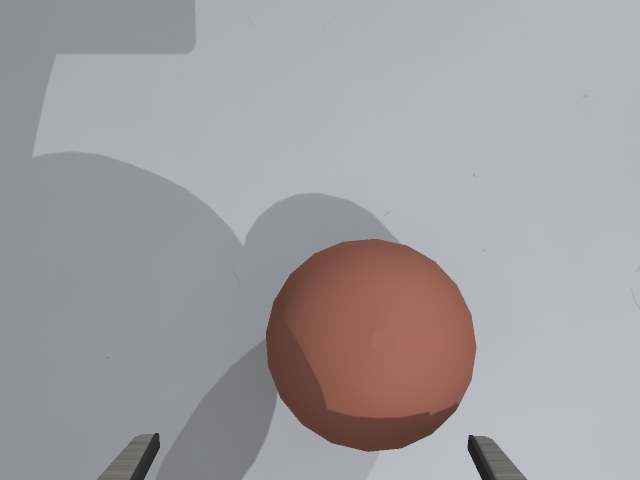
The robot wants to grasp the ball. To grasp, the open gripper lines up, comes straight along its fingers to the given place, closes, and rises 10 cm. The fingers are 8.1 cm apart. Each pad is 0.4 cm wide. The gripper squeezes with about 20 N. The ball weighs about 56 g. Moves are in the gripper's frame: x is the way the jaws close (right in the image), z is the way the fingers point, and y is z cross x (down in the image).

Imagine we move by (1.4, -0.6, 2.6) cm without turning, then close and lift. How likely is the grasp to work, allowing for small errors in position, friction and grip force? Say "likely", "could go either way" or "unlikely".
could go either way
